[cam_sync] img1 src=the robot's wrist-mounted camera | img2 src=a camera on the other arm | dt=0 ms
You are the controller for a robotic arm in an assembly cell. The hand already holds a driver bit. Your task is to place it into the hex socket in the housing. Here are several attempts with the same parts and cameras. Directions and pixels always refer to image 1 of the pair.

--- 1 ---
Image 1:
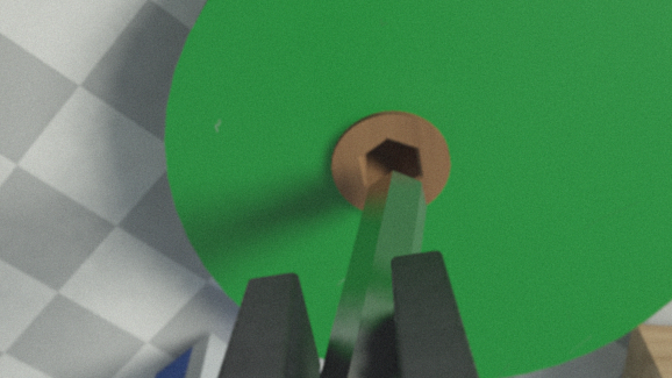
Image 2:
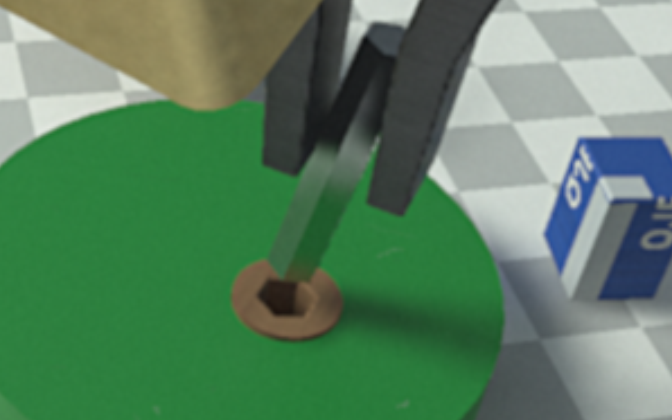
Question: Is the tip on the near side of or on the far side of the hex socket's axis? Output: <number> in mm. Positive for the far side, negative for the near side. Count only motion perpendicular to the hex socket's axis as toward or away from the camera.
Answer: +1
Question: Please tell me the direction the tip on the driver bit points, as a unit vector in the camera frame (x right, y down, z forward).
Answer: [0.14, -0.45, 0.88]

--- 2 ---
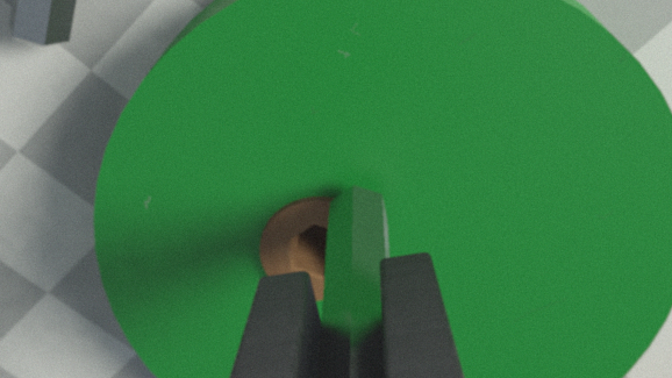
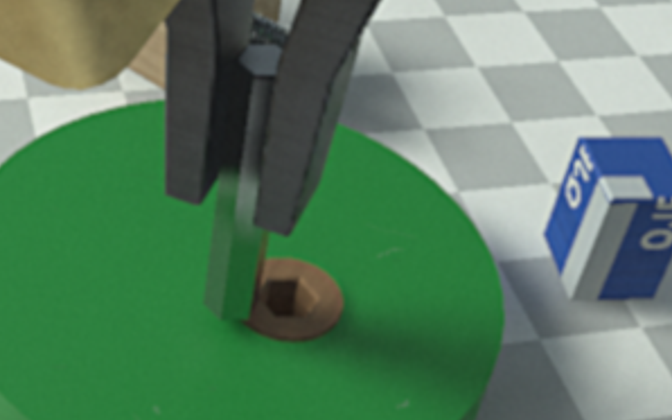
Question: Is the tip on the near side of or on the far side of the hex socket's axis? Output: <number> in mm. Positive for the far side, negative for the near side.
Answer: -9
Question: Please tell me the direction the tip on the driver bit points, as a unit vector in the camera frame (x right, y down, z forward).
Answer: [-0.02, -0.38, 0.93]

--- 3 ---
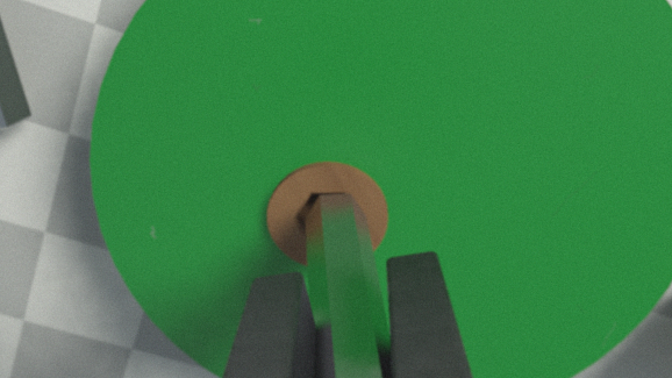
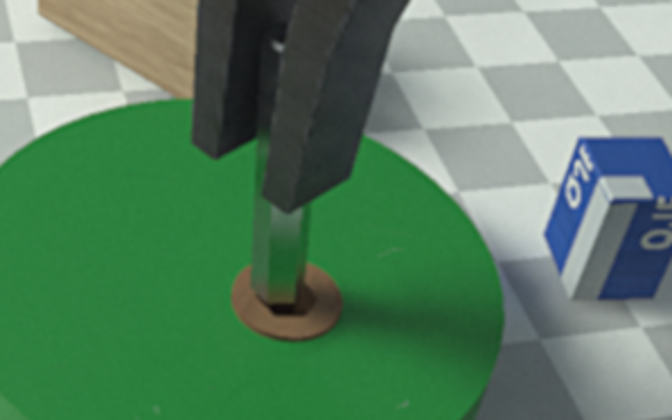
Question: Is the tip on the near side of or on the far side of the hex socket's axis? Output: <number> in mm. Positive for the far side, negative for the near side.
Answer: -1
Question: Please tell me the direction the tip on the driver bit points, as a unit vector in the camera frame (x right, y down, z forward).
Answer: [-0.12, -0.34, 0.93]

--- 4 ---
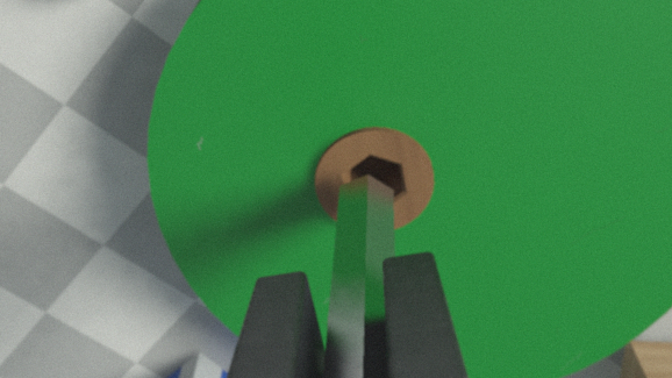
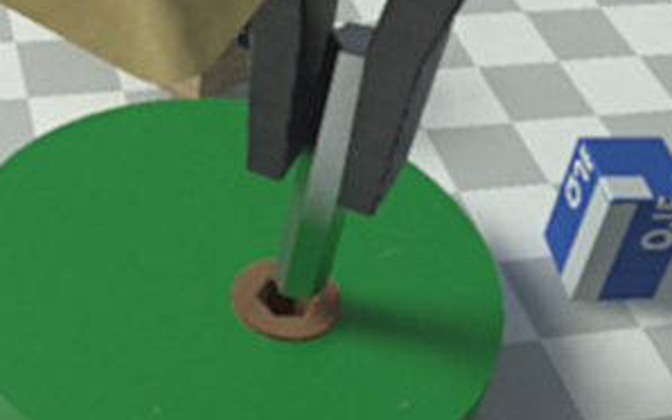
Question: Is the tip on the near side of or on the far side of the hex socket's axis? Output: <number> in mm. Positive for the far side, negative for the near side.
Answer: 0
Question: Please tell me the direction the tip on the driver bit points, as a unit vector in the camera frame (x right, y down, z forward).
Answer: [0.00, -0.43, 0.90]
